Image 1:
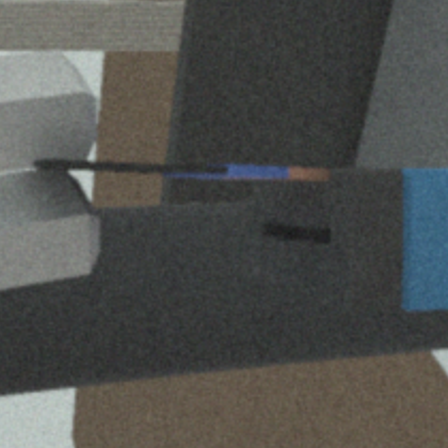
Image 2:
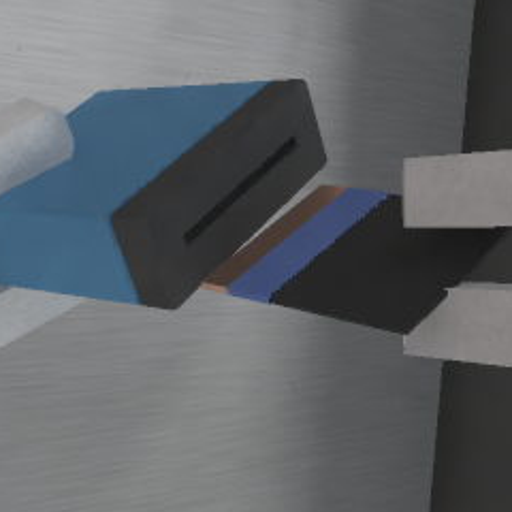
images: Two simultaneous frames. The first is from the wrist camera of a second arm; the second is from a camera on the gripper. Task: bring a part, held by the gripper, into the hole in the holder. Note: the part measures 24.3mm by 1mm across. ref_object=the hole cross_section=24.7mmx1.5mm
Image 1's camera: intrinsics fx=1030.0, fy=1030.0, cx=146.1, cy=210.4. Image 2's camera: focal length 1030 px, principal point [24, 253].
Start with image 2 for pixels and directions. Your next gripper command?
Tilt the part's rear end 4.4 degrees up in the image and 3.9 degrees away from the camera, pivoting on its leading end. Shift the part 5.5 mm up in the image and 2.8 mm toward the camera. Then guide it straight in.

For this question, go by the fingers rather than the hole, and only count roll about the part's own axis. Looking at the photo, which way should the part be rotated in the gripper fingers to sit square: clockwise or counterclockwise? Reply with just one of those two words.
clockwise
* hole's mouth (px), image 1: [293, 233]
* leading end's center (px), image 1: [282, 175]
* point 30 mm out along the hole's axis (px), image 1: [8, 232]
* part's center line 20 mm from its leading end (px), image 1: [96, 166]
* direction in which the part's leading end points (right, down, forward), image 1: [0.97, 0.03, 0.23]
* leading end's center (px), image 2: [264, 234]
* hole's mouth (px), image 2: [244, 188]
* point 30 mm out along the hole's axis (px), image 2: [490, 196]
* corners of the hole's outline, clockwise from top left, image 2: [185, 235], [295, 135], [298, 145], [189, 246]
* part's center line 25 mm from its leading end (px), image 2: [453, 266]
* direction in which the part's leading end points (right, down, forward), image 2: [-0.61, -0.15, 0.78]
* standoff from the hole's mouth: 1.4 mm
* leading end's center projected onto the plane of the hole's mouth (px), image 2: [255, 233]
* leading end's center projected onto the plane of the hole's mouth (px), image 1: [295, 175]
